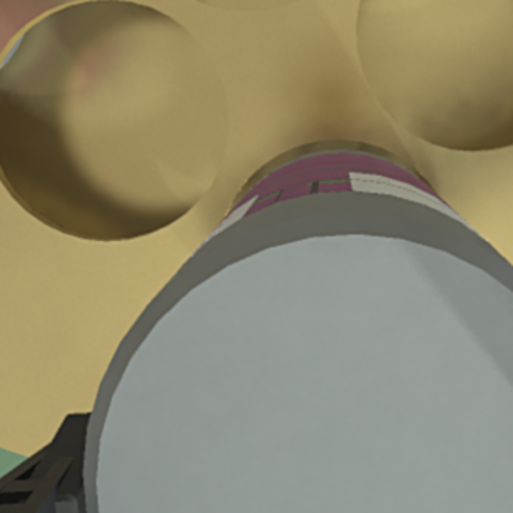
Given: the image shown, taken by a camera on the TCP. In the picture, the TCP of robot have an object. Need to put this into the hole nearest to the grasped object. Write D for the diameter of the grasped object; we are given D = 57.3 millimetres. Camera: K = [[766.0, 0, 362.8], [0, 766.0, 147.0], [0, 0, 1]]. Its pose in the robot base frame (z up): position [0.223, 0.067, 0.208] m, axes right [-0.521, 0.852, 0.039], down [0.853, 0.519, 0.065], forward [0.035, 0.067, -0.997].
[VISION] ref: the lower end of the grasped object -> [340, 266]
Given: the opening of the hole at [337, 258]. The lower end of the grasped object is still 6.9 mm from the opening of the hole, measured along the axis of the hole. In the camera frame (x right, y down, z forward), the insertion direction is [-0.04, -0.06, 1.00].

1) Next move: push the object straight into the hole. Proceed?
Yes. It's lined up and straight, so push it straight in.

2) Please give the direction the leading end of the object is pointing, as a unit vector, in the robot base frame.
[0.00, 0.00, -1.00]

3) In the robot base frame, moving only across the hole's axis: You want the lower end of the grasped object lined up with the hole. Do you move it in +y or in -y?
-y

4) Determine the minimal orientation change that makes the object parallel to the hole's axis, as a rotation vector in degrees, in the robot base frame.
[0, 0, 0]

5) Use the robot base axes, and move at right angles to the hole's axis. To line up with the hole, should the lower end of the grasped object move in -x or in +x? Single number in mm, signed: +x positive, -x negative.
-0.1

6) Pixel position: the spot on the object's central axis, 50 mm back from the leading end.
[343, 328]

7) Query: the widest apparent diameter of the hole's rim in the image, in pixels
238 px

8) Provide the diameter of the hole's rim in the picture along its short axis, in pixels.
233 px

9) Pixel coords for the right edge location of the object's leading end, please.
[449, 265]

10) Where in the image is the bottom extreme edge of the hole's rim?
[337, 374]

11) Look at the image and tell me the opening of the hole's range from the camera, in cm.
19.4 cm

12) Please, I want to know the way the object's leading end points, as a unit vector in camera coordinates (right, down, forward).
[-0.04, -0.06, 1.00]

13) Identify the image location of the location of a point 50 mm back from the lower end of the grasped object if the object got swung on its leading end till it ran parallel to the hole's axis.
[343, 328]

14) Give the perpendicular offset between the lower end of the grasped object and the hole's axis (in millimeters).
0.9 mm
